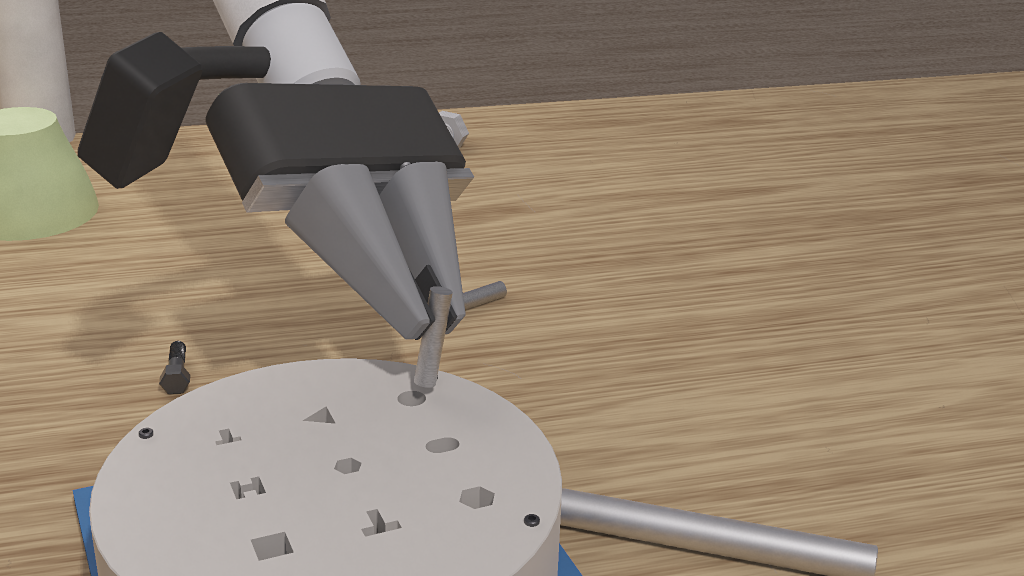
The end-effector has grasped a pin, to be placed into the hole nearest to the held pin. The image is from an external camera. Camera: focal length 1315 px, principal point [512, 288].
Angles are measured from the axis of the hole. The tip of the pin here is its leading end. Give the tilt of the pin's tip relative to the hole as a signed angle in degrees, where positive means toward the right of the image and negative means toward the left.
-9.7°
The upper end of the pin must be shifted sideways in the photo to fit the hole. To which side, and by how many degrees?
Left, 9.7°
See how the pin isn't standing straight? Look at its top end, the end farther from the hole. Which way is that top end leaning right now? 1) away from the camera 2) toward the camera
1
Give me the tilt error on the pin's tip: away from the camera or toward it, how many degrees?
Toward the camera, 7.9°
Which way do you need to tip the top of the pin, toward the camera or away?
toward
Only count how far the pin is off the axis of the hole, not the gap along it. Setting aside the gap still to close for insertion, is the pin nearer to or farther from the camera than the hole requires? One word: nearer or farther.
farther
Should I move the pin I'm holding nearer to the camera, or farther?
I should move it nearer.
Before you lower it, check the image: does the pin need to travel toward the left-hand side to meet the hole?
Yes
